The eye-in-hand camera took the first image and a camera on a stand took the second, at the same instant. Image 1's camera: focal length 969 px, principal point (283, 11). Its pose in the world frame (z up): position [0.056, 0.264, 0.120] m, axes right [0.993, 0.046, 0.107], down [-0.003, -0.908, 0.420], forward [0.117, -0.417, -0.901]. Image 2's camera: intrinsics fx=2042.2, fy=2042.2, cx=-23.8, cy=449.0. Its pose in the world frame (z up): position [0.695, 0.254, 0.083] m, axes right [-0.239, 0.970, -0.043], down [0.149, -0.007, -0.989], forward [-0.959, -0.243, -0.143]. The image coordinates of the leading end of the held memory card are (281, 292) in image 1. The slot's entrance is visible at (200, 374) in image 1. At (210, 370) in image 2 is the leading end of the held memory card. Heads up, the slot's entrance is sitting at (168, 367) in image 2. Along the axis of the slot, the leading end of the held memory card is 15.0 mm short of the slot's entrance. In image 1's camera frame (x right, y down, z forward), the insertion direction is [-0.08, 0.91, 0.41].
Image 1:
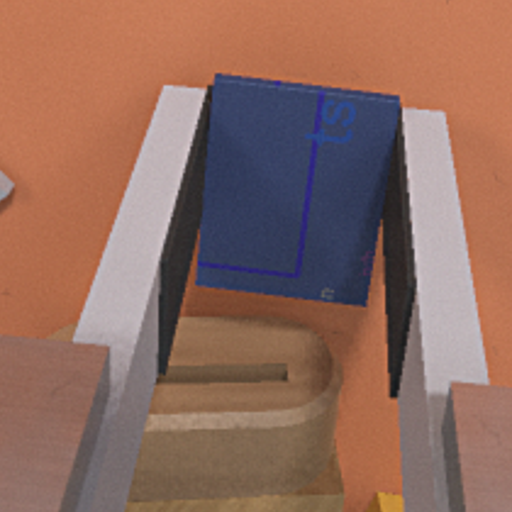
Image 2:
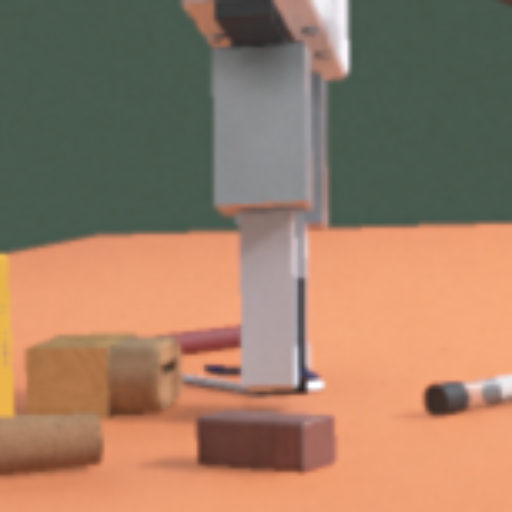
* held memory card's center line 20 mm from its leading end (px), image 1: (296, 168)
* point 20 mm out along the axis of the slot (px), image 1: (206, 264)
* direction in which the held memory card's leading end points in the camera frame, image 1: [-0.11, 0.93, 0.35]
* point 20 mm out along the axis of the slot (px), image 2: (232, 366)
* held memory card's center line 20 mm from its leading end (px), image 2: (275, 373)
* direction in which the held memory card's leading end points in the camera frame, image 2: [-0.95, -0.06, 0.30]
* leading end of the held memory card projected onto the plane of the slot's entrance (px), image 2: (162, 370)
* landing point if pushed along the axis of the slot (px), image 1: (273, 373)

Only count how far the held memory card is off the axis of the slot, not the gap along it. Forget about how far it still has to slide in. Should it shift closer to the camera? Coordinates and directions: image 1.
Yes

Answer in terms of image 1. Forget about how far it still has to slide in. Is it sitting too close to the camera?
No

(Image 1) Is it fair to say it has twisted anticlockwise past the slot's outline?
No

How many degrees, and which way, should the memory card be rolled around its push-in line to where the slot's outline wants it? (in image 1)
9.9° counterclockwise.

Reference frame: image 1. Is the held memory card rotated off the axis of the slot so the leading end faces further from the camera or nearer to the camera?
nearer

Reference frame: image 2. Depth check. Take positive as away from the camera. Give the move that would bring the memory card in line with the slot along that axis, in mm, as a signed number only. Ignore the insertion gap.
+11

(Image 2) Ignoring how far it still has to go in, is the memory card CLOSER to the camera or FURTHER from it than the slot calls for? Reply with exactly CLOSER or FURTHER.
CLOSER

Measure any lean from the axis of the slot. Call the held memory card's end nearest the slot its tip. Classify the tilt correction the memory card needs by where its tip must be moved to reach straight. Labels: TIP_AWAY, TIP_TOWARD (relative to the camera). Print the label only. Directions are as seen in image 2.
TIP_TOWARD

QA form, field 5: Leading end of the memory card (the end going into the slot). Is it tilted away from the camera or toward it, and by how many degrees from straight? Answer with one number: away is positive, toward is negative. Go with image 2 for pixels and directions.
1.6°
